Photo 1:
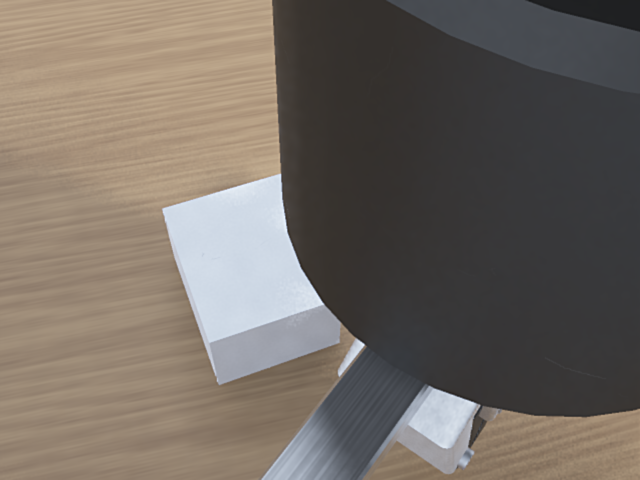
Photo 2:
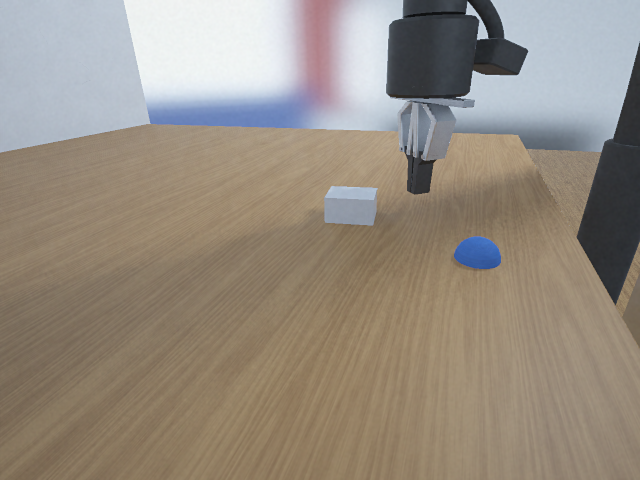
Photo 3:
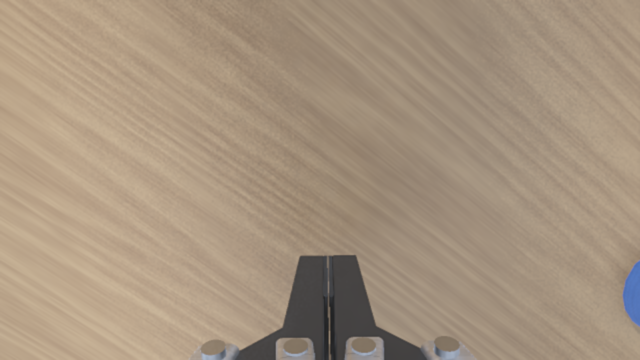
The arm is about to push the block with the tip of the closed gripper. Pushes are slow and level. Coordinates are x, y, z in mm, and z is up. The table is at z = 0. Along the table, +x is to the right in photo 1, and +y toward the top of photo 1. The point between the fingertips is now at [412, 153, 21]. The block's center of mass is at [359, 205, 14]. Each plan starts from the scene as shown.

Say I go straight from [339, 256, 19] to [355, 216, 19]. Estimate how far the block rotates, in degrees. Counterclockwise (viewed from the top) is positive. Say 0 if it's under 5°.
0

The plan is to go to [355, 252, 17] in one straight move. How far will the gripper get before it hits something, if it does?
About 37 mm

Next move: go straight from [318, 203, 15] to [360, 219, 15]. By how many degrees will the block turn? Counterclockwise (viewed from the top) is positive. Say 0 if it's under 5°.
-51

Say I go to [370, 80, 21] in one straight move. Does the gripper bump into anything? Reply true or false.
false

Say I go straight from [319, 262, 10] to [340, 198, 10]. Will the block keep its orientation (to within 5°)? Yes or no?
No

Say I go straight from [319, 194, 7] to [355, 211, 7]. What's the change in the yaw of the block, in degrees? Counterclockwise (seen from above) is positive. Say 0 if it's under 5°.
-23

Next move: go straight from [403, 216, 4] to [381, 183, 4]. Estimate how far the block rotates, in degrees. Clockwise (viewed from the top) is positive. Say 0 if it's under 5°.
32

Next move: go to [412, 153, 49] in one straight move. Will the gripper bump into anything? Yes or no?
No

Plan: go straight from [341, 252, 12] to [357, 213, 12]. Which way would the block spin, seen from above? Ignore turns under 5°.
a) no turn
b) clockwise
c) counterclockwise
a

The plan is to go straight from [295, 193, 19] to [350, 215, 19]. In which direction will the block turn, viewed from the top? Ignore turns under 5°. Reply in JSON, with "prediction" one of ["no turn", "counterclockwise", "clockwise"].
{"prediction": "clockwise"}
